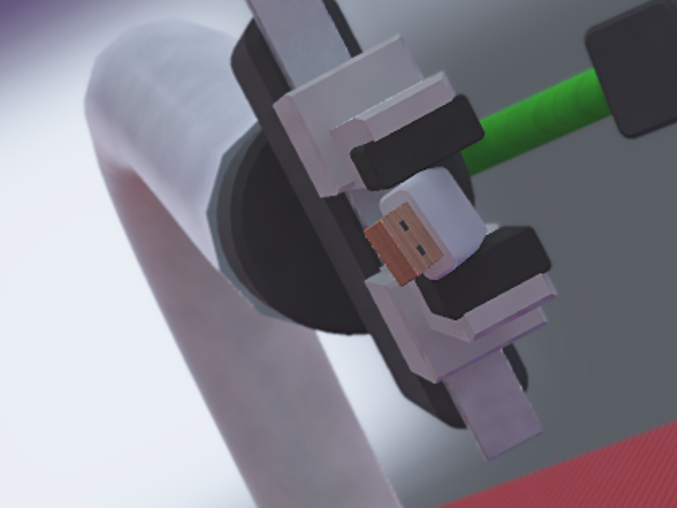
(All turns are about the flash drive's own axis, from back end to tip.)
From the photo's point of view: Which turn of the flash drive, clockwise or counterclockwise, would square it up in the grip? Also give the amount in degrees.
Clockwise, 8°

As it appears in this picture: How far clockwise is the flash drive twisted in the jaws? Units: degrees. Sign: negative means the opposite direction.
-8

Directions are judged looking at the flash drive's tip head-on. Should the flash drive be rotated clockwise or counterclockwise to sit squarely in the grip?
Clockwise
